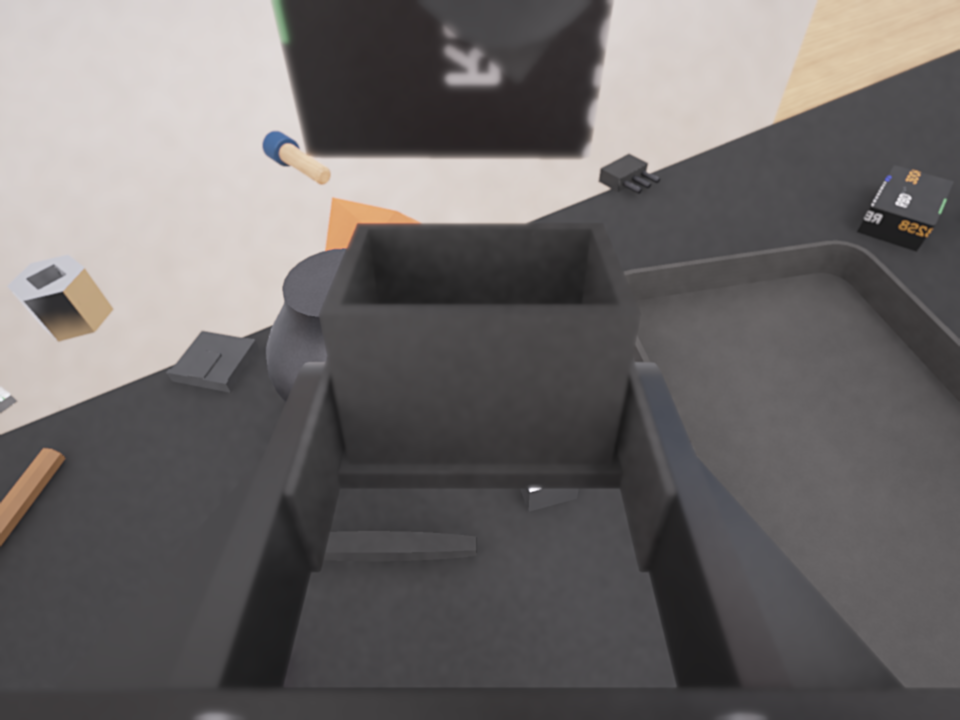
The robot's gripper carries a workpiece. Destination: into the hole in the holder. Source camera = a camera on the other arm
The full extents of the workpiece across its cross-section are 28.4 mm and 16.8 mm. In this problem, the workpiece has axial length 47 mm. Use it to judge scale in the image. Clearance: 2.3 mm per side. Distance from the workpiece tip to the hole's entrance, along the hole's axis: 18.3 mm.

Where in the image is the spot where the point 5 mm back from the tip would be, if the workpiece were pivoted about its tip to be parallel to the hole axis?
(449, 74)
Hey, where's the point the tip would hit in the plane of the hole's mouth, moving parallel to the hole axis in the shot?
(455, 270)
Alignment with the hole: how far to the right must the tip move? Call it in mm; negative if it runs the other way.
3.2
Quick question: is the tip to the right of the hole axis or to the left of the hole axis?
Left
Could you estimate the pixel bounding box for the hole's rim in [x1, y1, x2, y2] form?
[340, 228, 619, 304]
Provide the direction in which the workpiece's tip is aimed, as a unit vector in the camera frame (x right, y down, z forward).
[0.00, 0.68, 0.74]
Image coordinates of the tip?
(451, 123)
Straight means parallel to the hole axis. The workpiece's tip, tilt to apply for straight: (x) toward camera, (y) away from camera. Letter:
x
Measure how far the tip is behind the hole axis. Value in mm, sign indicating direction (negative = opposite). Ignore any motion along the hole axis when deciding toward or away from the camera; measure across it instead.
-2.1
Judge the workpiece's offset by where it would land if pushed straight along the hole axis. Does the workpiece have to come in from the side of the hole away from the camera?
No
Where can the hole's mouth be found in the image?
(479, 262)
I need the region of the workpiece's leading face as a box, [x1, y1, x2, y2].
[315, 93, 581, 158]
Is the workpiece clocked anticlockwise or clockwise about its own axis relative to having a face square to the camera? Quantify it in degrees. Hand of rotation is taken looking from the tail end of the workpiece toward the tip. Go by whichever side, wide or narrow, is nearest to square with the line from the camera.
Clockwise, 2.8°
